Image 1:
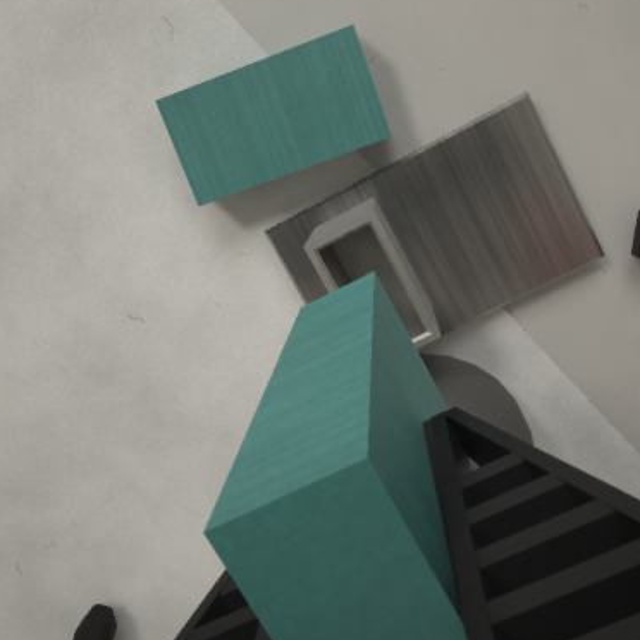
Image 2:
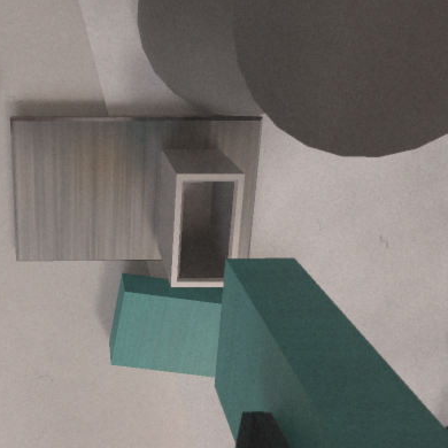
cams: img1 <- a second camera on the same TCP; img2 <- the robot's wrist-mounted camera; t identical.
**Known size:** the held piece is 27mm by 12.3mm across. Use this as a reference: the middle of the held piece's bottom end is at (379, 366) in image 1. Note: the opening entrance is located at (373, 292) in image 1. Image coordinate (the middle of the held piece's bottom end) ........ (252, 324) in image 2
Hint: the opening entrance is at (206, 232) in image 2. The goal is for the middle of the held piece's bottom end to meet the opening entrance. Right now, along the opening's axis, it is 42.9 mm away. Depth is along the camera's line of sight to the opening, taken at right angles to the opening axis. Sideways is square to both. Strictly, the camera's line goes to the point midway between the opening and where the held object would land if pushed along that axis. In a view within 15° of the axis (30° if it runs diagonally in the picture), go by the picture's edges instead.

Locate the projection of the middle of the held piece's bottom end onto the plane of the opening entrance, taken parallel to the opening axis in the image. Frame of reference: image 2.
(201, 231)
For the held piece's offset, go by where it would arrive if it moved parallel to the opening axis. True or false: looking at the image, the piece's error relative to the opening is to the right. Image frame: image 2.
False
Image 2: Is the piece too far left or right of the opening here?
left
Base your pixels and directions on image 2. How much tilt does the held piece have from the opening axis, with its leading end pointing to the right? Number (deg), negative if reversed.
0
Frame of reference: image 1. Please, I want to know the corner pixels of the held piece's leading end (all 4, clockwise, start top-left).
(300, 307), (374, 270), (456, 424), (384, 456)
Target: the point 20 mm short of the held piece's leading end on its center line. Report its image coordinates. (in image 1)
(379, 433)
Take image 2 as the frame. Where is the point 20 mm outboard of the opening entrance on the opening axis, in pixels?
(226, 267)
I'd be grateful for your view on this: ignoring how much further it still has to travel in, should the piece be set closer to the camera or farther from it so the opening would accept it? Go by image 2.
farther
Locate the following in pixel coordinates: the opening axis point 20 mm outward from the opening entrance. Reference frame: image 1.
(372, 321)
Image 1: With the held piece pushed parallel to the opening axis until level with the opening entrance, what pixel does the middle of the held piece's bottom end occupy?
(378, 290)
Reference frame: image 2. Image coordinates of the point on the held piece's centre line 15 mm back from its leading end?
(283, 378)
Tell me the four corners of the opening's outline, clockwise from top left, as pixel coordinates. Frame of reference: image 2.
(185, 182), (235, 182), (227, 279), (179, 279)
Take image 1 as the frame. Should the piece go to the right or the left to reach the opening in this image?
The left
